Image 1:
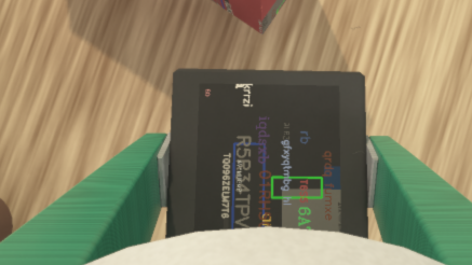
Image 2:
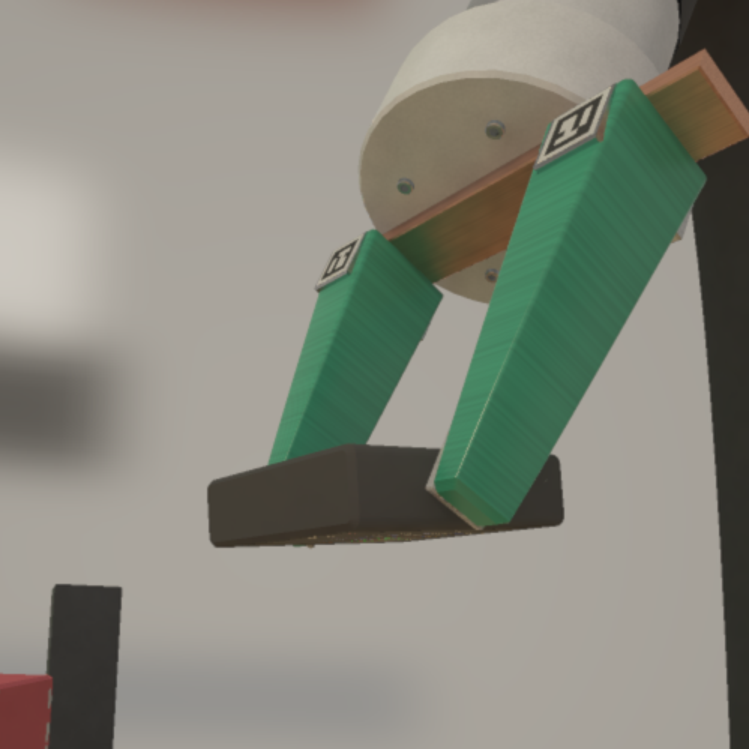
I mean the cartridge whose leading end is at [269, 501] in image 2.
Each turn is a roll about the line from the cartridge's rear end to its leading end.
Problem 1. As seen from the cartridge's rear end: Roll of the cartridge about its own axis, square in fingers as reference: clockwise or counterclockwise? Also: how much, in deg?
0°
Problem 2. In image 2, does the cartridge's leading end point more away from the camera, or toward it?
Toward
